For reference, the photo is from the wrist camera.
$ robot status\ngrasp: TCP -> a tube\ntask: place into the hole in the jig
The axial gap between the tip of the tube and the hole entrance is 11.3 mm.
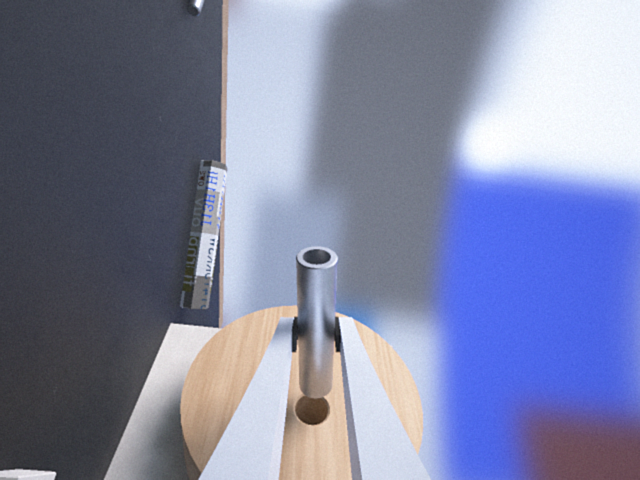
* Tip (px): x=315, y=384
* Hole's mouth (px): x=311, y=408
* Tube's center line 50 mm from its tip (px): x=316, y=281
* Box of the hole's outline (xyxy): [295, 393, 328, 424]
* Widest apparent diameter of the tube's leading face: 33 px
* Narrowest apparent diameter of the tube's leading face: 27 px
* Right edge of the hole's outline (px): x=328, y=412
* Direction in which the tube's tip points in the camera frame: [-0.01, 0.86, 0.51]
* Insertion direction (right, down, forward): [-0.14, 0.82, 0.55]
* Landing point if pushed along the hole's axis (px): x=312, y=401

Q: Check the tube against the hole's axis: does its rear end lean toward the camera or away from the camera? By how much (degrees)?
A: Away, 2°

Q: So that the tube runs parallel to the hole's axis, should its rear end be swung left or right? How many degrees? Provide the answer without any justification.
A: Right, 8°

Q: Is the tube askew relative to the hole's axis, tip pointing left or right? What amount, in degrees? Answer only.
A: Right, 8°

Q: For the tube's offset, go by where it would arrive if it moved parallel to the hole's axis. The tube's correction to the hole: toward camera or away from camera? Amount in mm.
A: Toward camera, 3.2 mm.

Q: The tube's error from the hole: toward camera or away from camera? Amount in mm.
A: Away from camera, 3.2 mm.
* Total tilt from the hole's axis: 8°
